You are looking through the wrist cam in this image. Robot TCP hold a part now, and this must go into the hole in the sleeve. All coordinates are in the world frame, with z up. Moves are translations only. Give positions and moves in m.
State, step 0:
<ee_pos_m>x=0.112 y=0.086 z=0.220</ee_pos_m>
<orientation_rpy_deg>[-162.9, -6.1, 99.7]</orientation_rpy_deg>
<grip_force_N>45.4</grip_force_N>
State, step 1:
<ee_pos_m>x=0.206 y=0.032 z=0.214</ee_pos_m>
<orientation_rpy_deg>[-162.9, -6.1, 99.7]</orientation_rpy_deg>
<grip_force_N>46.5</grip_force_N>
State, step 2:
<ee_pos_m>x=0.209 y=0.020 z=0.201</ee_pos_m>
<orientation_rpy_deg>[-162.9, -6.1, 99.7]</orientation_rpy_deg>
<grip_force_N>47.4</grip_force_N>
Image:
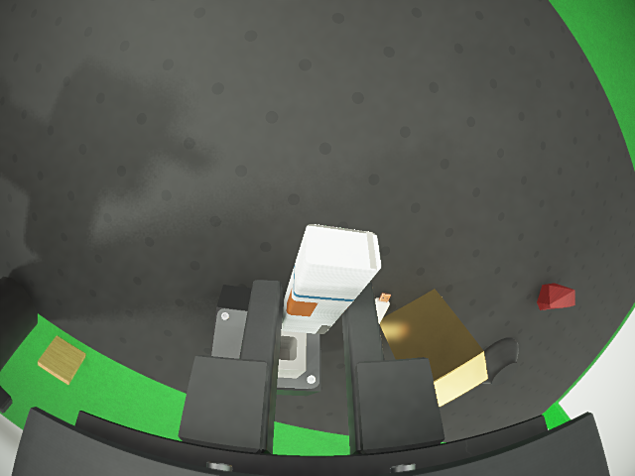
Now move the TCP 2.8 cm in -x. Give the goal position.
x=0.181 y=0.020 z=0.201
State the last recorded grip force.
47.4 N
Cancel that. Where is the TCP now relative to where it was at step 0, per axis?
x=0.097 y=-0.066 z=-0.019
